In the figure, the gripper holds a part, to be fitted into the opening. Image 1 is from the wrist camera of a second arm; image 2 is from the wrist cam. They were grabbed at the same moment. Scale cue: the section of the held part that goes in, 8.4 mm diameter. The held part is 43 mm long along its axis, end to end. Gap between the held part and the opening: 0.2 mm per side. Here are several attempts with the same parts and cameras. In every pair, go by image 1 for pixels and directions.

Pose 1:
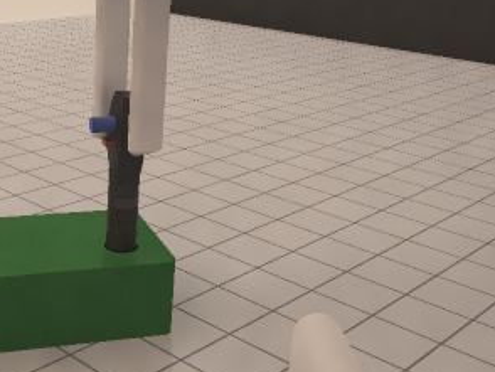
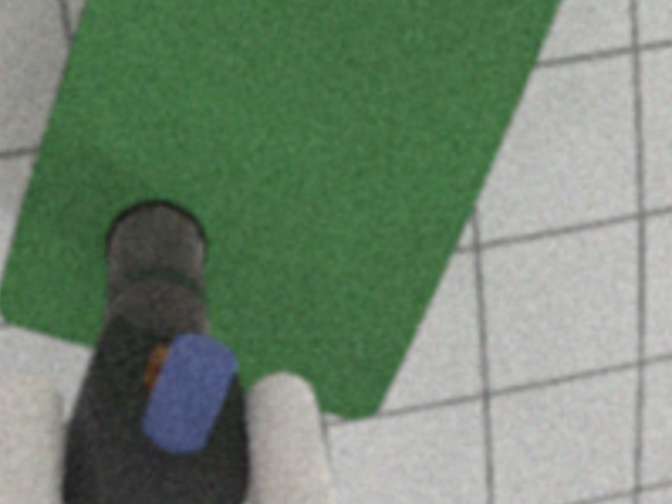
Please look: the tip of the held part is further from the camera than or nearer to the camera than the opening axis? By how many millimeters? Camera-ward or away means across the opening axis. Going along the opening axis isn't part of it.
0.0 mm

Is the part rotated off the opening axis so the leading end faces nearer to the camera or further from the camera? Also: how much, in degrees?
0 degrees
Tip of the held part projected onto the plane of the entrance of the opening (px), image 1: (121, 245)
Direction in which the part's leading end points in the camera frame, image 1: [-0.03, 0.96, 0.30]

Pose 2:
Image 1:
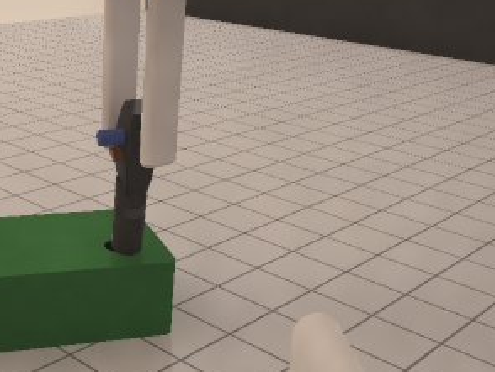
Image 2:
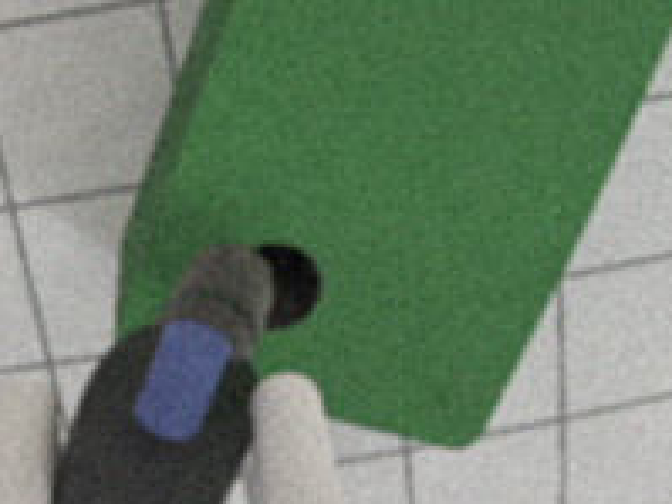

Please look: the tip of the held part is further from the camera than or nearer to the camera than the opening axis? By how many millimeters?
4.1 mm nearer

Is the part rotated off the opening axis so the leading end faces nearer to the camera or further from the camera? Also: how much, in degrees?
14 degrees further
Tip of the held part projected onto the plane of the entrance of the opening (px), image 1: (126, 252)
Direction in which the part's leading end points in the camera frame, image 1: [-0.04, 0.86, 0.51]

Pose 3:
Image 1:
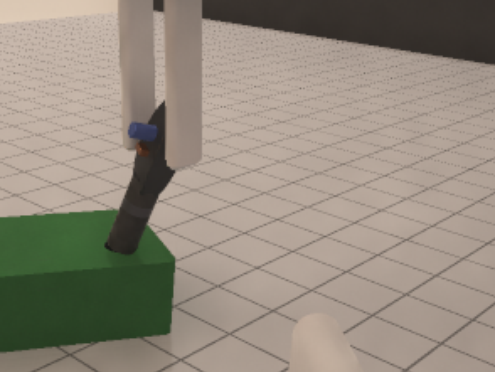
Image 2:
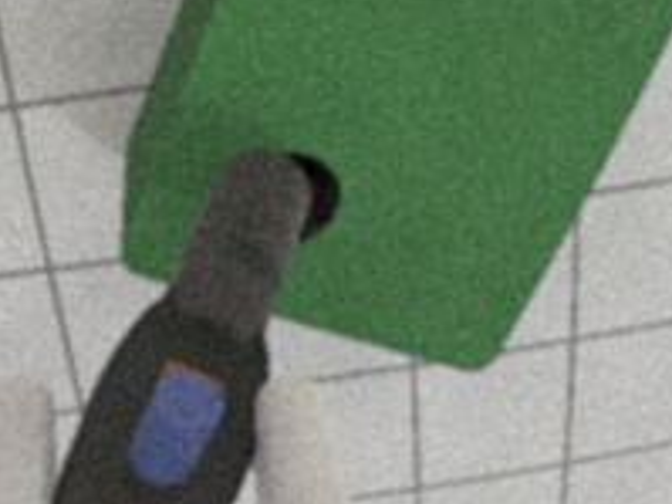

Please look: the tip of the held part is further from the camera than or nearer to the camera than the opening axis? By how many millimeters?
3.1 mm nearer

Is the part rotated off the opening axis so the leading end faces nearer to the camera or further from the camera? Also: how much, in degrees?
9 degrees further
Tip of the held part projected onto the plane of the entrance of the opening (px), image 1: (121, 250)
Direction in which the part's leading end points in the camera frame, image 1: [-0.31, 0.85, 0.43]

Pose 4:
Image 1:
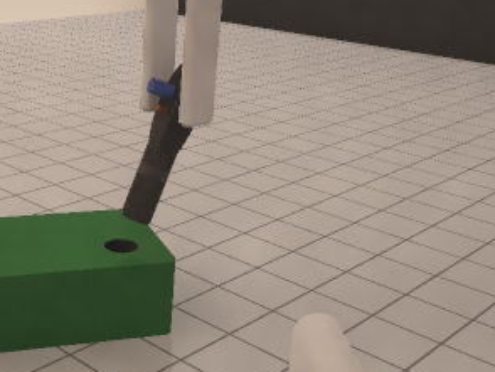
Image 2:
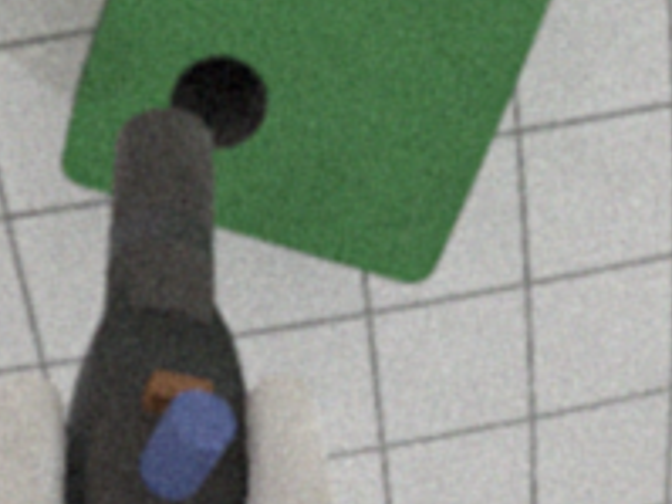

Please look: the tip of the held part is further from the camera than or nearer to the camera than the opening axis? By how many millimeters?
3.9 mm nearer

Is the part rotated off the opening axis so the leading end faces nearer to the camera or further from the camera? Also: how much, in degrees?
12 degrees nearer
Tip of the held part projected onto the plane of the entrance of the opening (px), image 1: (133, 252)
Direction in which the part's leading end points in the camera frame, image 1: [-0.35, 0.93, 0.10]

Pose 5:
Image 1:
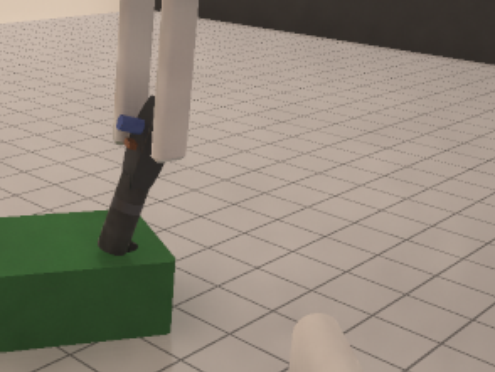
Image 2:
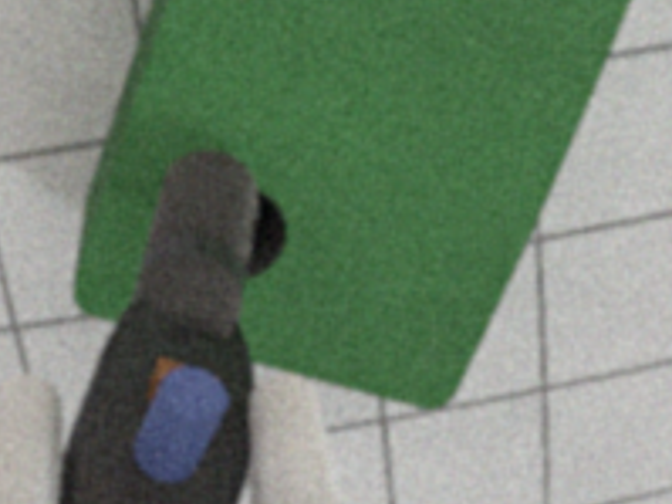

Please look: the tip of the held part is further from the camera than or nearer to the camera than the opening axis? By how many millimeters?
4.9 mm nearer
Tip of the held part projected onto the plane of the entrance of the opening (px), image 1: (111, 252)
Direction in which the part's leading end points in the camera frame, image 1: [-0.30, 0.91, 0.28]

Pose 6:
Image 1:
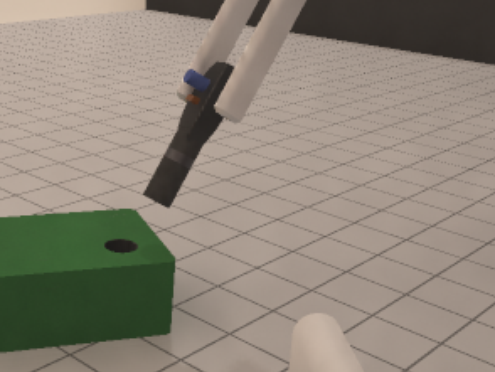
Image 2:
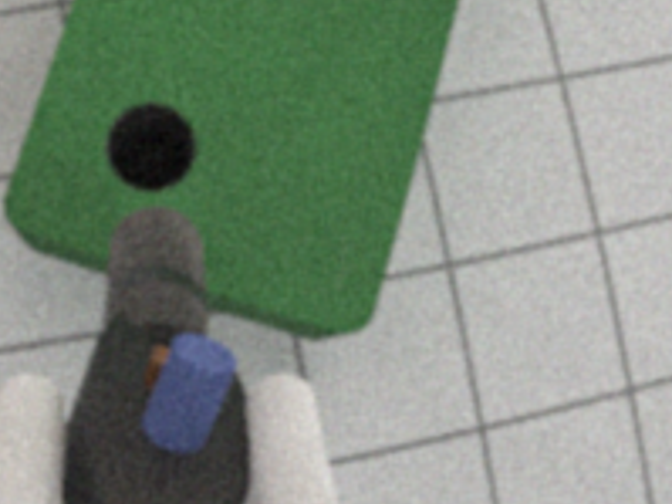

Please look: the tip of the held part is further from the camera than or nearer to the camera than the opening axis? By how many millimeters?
7.0 mm further

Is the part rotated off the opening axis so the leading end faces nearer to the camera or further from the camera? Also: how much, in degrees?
19 degrees nearer
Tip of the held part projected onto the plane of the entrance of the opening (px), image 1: (153, 237)
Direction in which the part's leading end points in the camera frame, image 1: [-0.47, 0.88, 0.00]
